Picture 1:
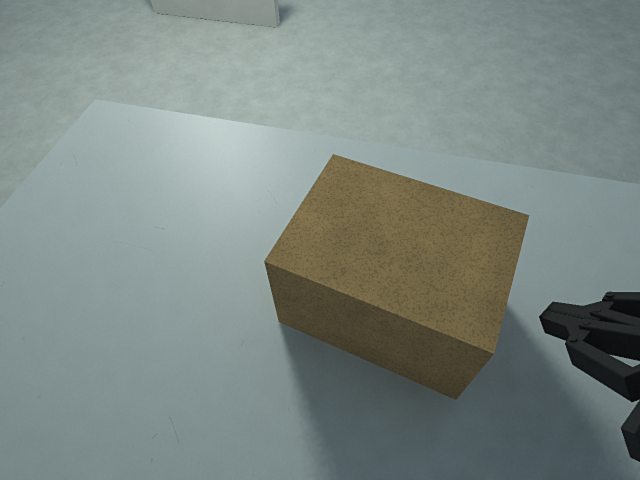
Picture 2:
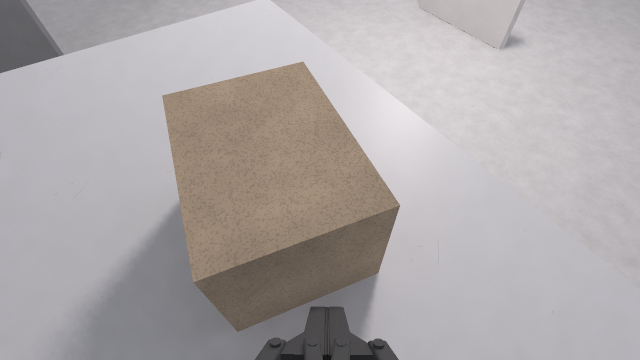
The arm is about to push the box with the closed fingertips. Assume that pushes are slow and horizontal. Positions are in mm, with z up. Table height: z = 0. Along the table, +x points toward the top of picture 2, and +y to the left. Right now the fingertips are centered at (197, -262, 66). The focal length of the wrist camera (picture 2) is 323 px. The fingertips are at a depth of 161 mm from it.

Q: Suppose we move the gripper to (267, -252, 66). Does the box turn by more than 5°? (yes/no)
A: yes

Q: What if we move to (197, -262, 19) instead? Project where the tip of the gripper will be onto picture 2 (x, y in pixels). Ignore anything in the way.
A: (327, 339)

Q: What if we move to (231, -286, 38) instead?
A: (364, 274)

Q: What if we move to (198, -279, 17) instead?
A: (355, 338)

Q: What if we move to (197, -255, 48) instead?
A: (314, 328)

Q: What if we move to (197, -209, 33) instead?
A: (236, 335)

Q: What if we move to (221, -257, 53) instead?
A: (317, 281)
